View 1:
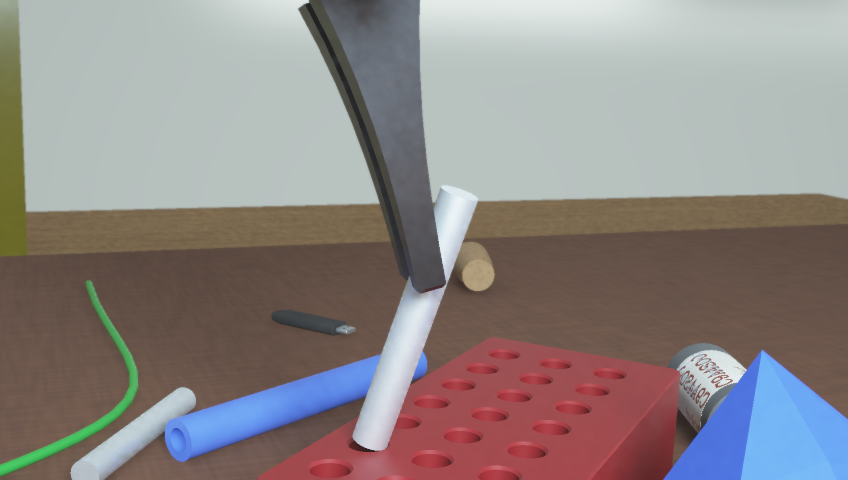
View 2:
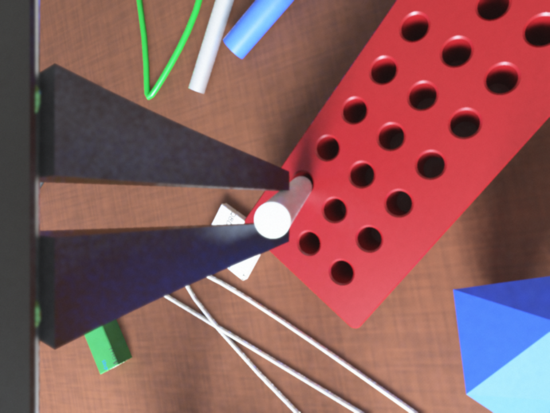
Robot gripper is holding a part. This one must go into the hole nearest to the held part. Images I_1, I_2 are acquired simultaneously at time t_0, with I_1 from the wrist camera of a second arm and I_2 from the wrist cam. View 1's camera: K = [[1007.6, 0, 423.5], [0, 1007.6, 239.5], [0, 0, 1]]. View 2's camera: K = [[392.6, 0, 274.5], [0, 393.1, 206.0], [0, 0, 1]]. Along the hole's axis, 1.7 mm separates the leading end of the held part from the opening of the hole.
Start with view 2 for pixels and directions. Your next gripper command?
Tilt the part's back end 7° toward the top of the picture and 16° further from the camera, pivoting on its tip. Move the part 1.9 mm toward the top of the picture. Then push it straight in.
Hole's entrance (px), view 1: [368, 443]
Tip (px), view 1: [369, 440]
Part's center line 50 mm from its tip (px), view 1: [428, 280]
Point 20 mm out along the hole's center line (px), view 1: [370, 375]
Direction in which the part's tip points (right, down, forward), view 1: [-0.33, 0.91, 0.25]
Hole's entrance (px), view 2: [302, 183]
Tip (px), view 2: [301, 187]
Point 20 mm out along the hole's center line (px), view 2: [284, 182]
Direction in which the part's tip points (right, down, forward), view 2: [0.17, -0.17, 0.97]
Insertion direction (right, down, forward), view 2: [0.43, -0.04, 0.90]
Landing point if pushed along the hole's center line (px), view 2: [302, 187]
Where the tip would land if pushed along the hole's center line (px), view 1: [369, 446]
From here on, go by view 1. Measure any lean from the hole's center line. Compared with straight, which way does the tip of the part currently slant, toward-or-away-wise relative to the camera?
Away from the camera
